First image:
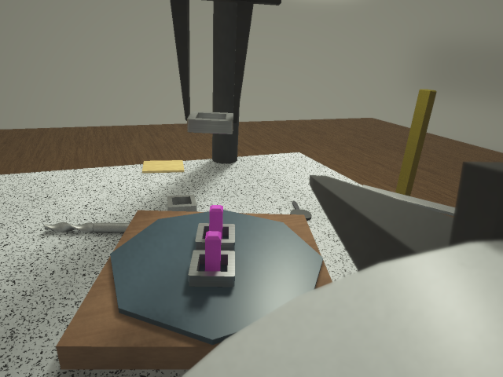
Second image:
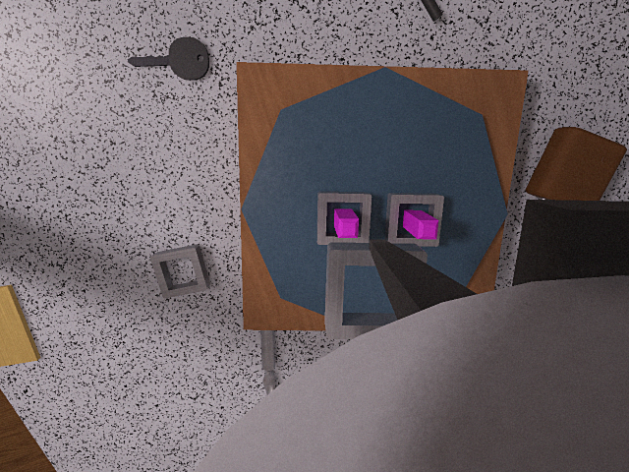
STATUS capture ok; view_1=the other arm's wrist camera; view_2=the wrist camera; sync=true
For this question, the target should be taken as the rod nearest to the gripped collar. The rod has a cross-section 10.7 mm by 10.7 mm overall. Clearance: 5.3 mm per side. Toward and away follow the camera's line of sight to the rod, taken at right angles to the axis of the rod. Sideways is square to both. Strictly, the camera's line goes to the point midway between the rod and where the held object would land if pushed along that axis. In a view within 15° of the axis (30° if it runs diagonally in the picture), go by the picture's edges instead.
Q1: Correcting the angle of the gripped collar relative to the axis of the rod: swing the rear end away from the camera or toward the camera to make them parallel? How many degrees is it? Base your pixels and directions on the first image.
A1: 0°
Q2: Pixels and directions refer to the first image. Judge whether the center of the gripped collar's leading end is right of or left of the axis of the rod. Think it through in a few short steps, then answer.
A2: Leading end at (211, 128), rod at (216, 206)
Gap along the axis ≈ 64.2 mm
Pushed straight on, it lands at (210, 206)
Its miss has a component of 5.9 px left
Scale that way ≈ 1.24 px/mm
Offset = 5.9 / 1.24 = 4.8 mm
Final answer: Left
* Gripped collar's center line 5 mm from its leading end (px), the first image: (211, 121)
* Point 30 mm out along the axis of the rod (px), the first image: (217, 172)
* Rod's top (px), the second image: (348, 229)
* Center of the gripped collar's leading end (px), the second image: (370, 285)
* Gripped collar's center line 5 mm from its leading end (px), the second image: (373, 291)
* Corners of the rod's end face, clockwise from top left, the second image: (342, 223), (355, 223), (354, 235), (342, 235)
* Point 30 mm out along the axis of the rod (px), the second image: (357, 245)
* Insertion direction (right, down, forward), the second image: [-0.02, -0.23, 0.97]
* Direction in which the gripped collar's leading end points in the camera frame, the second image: [-0.03, -0.23, 0.97]
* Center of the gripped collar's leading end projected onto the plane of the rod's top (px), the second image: (348, 237)
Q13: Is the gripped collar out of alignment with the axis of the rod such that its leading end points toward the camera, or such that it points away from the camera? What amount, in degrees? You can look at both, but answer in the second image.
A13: 0°
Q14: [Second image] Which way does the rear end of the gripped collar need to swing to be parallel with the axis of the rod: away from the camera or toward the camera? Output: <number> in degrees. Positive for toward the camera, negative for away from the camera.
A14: 0
